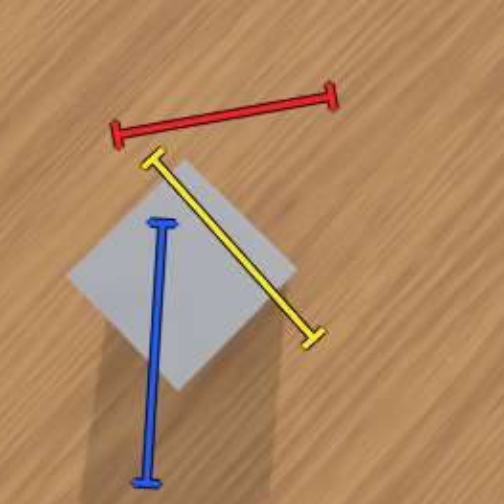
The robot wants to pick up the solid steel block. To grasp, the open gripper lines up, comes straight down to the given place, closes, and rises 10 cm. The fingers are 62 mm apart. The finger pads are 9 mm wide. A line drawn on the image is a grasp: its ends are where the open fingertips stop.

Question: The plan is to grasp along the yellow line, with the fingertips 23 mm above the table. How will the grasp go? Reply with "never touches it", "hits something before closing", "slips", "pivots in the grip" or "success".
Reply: success
